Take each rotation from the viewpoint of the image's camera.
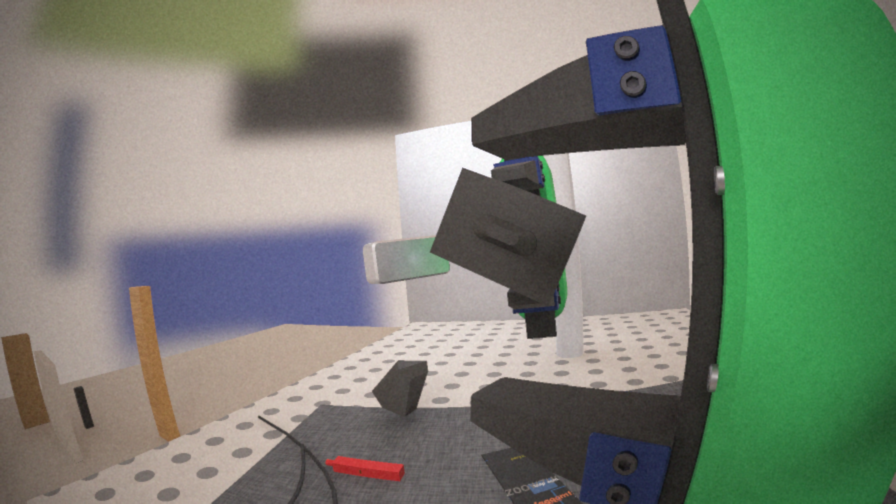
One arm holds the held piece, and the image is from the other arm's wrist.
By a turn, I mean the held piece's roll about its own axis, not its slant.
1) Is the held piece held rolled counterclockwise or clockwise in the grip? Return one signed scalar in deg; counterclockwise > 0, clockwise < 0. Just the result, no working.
-30
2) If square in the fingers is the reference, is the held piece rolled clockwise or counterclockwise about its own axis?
Clockwise
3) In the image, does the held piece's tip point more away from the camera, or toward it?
Toward
